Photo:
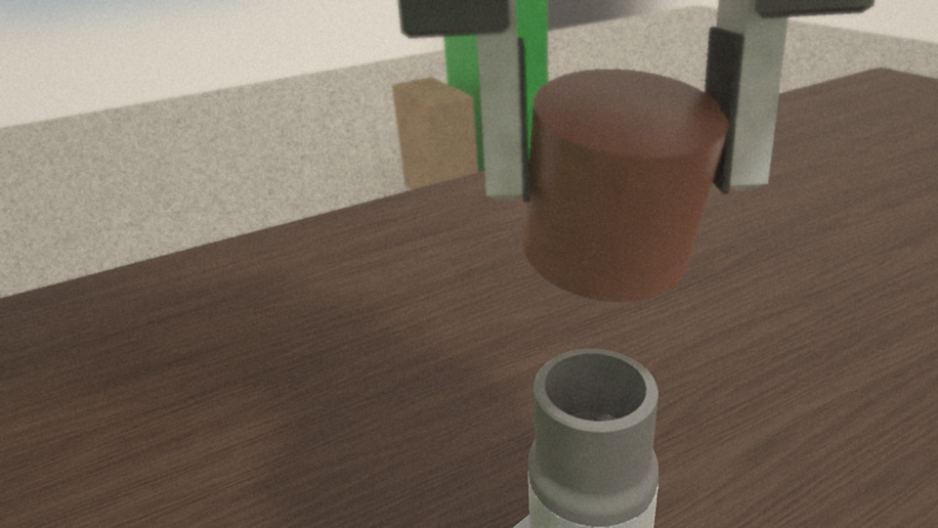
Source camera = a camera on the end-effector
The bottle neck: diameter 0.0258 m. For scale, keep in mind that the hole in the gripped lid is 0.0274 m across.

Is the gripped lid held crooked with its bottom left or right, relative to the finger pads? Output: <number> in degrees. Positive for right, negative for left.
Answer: -5
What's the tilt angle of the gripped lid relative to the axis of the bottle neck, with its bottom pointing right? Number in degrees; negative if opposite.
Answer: -6
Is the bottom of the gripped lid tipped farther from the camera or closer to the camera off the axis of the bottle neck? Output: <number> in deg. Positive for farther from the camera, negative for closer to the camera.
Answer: +8
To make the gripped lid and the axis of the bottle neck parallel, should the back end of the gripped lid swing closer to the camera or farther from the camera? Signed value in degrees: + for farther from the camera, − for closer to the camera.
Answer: +8
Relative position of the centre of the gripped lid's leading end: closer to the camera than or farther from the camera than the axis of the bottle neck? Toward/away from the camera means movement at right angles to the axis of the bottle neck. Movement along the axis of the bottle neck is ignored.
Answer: closer
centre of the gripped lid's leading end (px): (603, 246)
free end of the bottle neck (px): (594, 385)
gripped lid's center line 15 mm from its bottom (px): (616, 177)
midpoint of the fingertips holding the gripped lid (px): (618, 184)
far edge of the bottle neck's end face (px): (596, 348)
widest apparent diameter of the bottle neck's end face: 119 px
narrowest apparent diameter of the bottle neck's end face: 79 px
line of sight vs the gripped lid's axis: 53 deg
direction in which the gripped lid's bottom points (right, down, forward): [-0.03, 0.78, 0.63]
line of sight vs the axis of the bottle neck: 49 deg
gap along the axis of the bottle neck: 33.8 mm
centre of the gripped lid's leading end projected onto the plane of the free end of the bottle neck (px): (598, 387)
